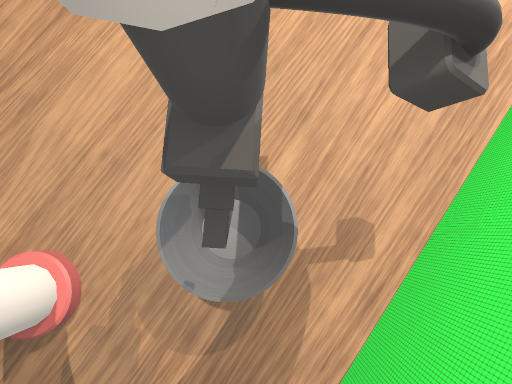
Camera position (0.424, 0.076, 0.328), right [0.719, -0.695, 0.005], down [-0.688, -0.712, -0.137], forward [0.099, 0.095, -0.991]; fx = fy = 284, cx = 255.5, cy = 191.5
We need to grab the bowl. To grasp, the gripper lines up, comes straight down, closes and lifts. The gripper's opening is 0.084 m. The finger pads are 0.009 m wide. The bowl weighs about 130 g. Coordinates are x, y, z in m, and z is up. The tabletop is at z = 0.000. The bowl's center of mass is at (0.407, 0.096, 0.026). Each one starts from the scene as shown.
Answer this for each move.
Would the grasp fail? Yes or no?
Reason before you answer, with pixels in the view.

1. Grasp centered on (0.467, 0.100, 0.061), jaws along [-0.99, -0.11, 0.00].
Open fingertips: (240, 215) and (296, 148)
Their height above the table: 0.061 m
Way in: clear.
Between the pads: nothing. They close 0.003 m short of it.
Answer: Yes

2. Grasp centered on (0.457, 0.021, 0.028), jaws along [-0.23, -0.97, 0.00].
Open fingertips: (292, 212) and (335, 282)
Their height above the table: 0.028 m
Way in: a finger hits the bowl at (291, 210).
Answer: Yes
